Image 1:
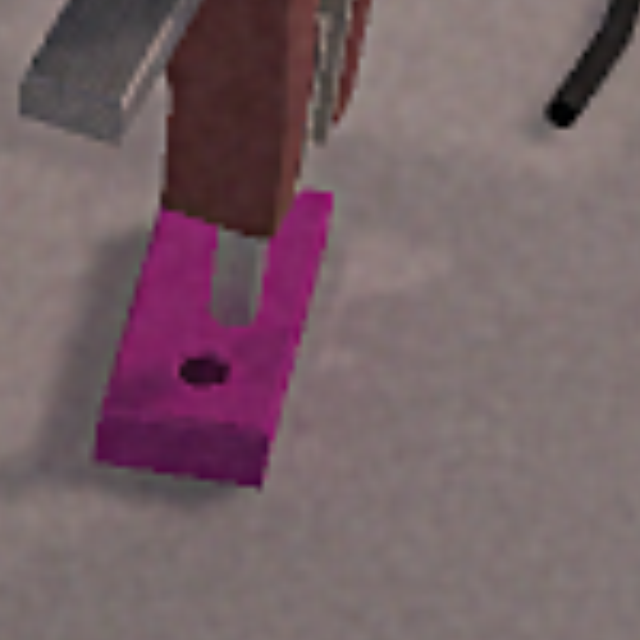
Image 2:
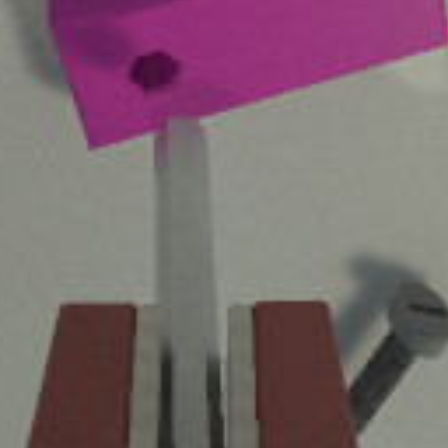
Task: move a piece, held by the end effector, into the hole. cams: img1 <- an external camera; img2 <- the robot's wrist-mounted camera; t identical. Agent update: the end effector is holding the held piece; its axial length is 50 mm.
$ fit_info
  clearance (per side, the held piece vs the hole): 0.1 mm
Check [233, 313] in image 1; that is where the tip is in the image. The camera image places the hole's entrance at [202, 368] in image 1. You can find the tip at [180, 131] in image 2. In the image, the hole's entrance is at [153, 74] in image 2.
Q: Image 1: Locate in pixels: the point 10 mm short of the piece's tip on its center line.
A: [241, 249]
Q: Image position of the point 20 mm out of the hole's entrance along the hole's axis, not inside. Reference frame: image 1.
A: [224, 227]
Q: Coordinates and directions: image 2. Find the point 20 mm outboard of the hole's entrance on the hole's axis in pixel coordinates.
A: [178, 221]
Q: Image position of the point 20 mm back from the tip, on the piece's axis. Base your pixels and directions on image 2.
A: [186, 300]
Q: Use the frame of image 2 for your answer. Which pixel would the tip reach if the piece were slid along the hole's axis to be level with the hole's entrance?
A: [171, 84]
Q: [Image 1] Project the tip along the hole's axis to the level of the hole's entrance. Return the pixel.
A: [225, 361]
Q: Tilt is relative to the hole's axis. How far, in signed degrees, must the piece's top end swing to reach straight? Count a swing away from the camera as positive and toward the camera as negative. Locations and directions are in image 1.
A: +6.9°
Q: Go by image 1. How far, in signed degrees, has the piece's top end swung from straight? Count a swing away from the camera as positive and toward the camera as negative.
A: -6.9°
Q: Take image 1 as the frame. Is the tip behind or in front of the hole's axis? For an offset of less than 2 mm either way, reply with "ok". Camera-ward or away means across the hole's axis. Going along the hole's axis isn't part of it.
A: ok
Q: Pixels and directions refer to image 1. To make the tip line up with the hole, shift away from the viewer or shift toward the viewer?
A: toward
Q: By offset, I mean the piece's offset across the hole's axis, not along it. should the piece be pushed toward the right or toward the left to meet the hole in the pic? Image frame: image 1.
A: toward the left
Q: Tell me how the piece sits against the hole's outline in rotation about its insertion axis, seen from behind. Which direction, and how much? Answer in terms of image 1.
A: Clockwise, 12.6 degrees
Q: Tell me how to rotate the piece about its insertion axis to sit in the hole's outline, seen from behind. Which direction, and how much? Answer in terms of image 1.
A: Counterclockwise, 12.6 degrees
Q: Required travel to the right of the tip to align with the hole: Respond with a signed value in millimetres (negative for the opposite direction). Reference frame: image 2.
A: -1.8
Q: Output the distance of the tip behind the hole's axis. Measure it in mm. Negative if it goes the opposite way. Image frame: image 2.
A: 2.2
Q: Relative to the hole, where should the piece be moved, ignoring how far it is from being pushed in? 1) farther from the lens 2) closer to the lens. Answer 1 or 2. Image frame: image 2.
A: 2
